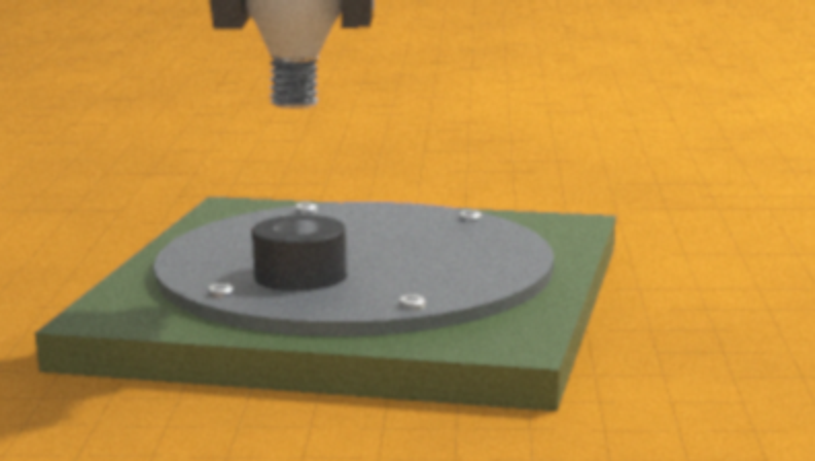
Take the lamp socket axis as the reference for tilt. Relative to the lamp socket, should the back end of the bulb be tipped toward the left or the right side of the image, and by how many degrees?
Toward the left side, 3 degrees
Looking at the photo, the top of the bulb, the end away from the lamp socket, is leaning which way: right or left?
right
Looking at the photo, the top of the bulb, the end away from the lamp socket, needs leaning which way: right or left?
left
